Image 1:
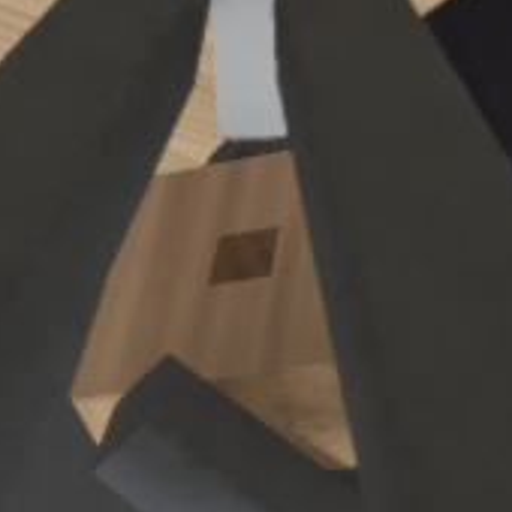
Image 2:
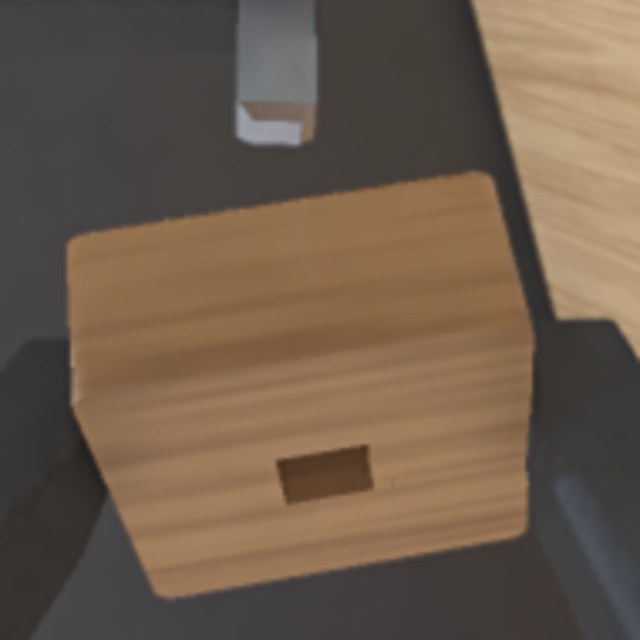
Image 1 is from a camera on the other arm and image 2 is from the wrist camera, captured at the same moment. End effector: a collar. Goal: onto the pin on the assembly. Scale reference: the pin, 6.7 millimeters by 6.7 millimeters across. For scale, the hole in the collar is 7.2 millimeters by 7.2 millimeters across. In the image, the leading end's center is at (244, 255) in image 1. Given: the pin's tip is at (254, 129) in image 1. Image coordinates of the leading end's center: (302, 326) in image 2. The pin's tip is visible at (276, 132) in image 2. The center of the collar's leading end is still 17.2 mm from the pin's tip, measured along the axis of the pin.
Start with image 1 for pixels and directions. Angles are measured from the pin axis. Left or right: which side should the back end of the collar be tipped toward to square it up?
Left
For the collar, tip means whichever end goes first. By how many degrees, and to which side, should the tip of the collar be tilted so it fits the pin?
17° to the right
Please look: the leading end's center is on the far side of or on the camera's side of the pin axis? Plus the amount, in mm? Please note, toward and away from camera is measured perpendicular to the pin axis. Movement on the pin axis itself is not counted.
2 mm to the far side
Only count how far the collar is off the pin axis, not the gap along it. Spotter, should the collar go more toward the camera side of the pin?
Yes
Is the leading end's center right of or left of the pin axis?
Left
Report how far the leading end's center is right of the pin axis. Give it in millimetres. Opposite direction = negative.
-2
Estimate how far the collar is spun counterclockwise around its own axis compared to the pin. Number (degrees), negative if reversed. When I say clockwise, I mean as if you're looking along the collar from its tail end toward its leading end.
7
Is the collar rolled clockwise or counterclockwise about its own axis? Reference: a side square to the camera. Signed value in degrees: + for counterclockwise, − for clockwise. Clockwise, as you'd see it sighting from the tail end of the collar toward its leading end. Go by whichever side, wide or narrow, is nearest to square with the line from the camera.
27
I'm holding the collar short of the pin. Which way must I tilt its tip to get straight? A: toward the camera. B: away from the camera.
B
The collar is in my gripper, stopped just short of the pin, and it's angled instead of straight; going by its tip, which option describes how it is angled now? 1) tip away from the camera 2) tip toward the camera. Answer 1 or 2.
2
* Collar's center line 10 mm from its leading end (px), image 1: (274, 319)
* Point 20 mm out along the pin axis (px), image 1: (262, 290)
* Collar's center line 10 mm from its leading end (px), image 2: (318, 425)
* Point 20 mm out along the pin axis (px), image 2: (277, 350)
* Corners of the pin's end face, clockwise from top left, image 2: (252, 121), (301, 122), (299, 144), (252, 143)
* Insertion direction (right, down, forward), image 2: [-0.04, -0.94, 0.33]
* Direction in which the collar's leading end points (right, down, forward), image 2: [-0.17, -0.80, 0.57]
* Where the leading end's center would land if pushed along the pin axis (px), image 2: (300, 143)
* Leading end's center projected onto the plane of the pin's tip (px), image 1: (237, 117)
